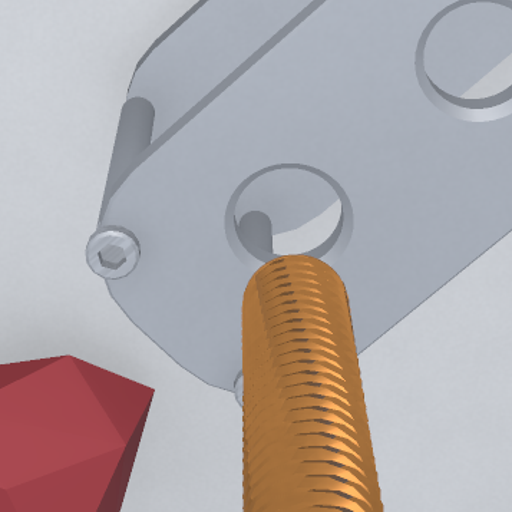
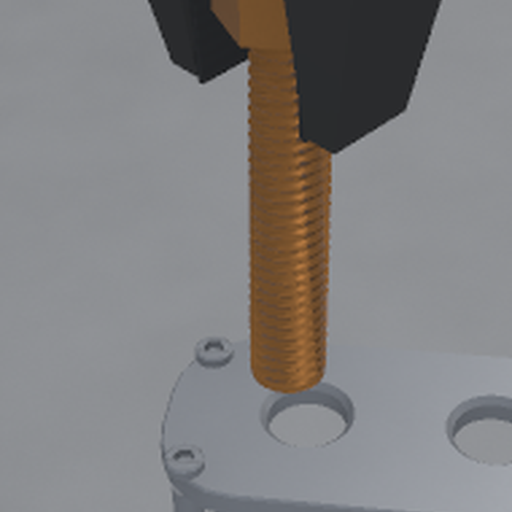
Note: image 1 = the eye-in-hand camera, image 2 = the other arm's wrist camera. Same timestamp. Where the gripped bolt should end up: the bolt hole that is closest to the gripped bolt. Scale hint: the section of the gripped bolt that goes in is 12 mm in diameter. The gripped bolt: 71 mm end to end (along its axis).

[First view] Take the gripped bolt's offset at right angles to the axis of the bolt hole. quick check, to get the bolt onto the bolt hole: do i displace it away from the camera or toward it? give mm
toward the camera, 4 mm
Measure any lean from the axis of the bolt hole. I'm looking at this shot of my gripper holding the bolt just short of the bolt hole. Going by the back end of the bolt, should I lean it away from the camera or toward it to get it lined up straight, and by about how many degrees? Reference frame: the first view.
Away from the camera, 3°
